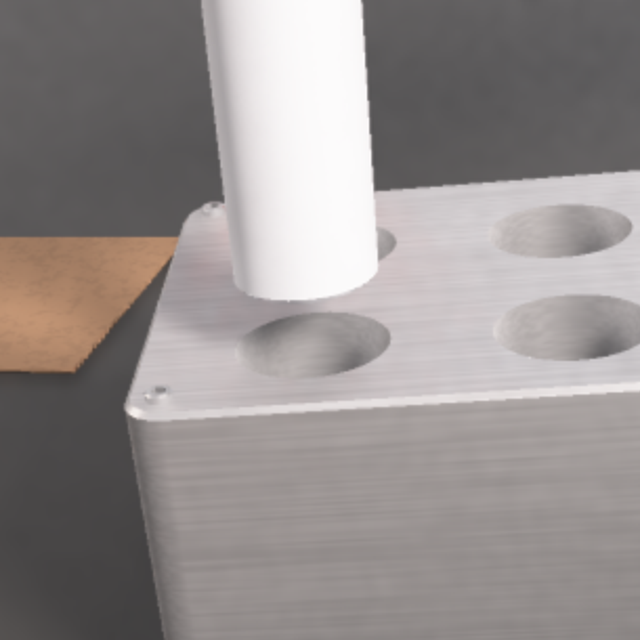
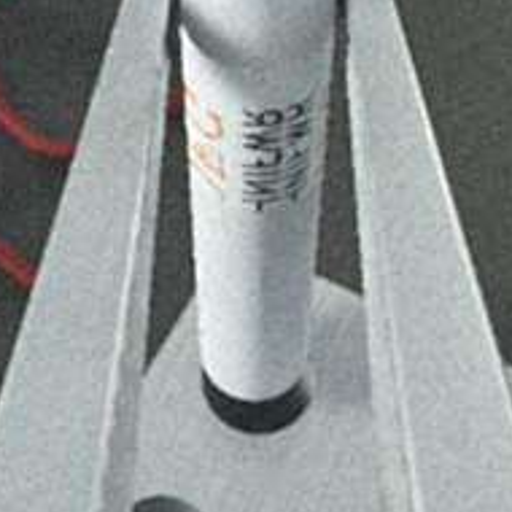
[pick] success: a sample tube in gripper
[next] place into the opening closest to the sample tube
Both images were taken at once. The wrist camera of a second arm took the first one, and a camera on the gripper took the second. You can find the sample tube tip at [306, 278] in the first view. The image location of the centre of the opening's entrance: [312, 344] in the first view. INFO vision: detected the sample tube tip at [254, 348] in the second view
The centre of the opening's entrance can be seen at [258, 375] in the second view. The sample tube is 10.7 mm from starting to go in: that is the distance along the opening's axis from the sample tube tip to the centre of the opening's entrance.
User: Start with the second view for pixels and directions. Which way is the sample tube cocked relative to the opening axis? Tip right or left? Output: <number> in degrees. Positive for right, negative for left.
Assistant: 0
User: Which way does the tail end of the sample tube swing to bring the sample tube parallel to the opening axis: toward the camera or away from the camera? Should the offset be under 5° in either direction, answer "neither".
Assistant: neither
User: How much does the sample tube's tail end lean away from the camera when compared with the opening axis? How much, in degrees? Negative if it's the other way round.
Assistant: 0
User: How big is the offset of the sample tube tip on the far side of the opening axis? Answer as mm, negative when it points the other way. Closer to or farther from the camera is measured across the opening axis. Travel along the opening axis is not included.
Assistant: 0.3
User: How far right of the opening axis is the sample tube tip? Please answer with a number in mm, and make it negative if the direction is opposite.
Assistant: -0.7
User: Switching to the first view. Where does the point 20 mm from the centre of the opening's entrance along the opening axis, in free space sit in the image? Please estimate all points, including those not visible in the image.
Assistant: [300, 214]
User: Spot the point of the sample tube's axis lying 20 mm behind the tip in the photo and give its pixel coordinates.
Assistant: [294, 141]
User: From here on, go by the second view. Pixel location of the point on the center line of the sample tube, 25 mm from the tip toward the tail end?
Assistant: [255, 280]
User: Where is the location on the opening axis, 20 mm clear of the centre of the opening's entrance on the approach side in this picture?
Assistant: [258, 325]
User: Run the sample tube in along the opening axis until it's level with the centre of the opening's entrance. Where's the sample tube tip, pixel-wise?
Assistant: [254, 374]
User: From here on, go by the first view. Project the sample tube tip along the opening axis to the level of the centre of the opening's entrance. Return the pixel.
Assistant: [312, 346]
